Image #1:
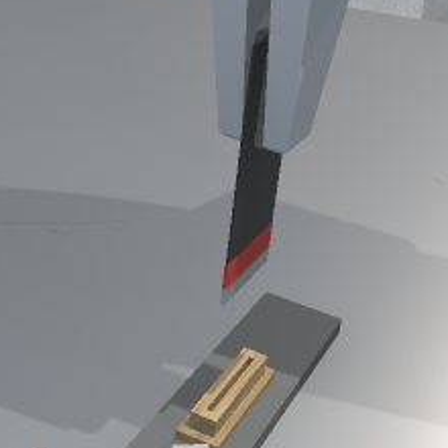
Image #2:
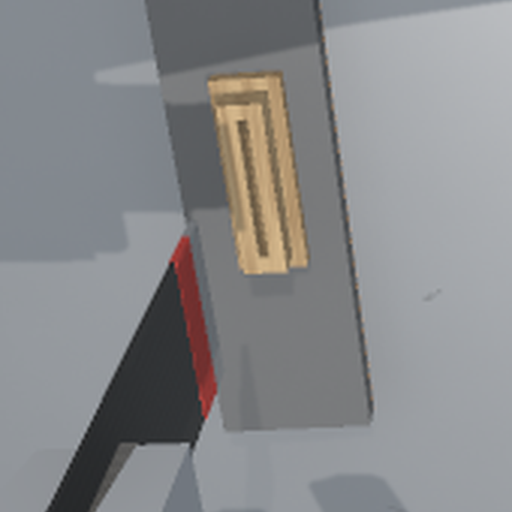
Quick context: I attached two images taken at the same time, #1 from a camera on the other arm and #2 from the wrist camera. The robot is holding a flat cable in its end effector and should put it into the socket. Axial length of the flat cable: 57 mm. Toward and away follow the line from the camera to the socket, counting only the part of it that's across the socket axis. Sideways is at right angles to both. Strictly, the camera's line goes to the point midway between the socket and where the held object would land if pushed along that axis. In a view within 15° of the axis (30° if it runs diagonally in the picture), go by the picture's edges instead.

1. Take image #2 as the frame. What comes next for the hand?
It's lined up and straight, so guide it straight in.
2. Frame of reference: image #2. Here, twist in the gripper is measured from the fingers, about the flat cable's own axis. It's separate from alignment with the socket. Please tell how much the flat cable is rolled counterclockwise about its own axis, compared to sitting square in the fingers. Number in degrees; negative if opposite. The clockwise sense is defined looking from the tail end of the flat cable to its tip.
0
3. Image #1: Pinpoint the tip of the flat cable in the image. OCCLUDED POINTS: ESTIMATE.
(244, 281)
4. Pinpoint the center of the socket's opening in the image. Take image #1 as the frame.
(231, 382)
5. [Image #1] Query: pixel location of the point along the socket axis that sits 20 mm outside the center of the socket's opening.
(240, 313)
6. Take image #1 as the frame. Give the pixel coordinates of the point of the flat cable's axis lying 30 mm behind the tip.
(261, 160)
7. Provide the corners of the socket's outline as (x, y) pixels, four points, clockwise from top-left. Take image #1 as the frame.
(249, 356), (254, 358), (211, 410), (205, 408)
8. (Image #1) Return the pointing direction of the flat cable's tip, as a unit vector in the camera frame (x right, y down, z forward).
[-0.16, 0.88, 0.45]
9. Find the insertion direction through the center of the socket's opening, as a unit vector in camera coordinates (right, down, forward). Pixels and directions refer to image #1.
[-0.16, 0.88, 0.45]
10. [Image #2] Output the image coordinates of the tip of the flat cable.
(207, 297)
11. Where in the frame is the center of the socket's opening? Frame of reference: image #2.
(252, 191)
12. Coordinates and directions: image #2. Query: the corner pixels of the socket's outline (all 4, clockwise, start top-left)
(236, 122), (245, 121), (267, 257), (258, 258)
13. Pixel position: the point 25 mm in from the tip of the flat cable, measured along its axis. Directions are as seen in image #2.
(153, 423)
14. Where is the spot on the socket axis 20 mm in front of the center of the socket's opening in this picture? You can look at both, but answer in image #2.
(222, 261)
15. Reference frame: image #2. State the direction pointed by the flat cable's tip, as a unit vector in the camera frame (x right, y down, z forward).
[0.05, -0.36, 0.93]
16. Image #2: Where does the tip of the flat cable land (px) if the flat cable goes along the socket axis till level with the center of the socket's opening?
(252, 191)
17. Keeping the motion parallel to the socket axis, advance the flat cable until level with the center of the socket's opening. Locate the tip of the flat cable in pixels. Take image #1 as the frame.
(231, 382)
